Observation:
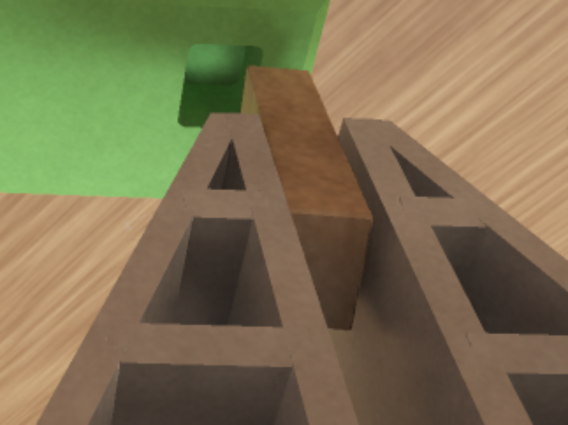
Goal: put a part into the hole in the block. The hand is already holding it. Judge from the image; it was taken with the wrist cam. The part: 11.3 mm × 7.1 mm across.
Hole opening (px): (219, 87)
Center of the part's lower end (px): (271, 113)
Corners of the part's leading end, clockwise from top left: (246, 64), (310, 69), (296, 160), (234, 155)
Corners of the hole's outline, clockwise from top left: (189, 43), (264, 46), (246, 129), (176, 126)
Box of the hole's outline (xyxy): [176, 43, 264, 129]
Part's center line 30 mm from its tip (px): (316, 259)
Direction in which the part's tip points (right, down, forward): [0.04, -0.34, 0.94]
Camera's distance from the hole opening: 11.9 cm
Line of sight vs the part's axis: 25°
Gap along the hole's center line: 5 mm
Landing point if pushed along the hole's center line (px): (264, 82)

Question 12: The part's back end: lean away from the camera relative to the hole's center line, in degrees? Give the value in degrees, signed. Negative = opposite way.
-18

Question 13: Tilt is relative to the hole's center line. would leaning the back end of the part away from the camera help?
yes

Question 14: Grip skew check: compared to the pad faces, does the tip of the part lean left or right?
Right
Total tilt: 18°
